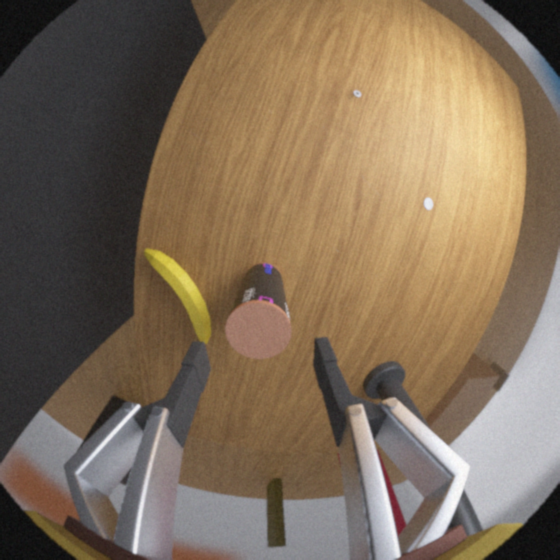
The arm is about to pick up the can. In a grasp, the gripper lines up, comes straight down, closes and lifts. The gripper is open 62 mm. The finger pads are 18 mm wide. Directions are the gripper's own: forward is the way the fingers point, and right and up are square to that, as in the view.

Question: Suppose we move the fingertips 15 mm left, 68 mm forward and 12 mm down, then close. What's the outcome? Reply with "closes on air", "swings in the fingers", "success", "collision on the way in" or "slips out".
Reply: collision on the way in

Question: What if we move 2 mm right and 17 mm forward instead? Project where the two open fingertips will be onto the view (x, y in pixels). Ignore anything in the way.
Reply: (217, 340) and (311, 336)

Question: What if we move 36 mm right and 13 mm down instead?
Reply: (270, 371) and (366, 361)
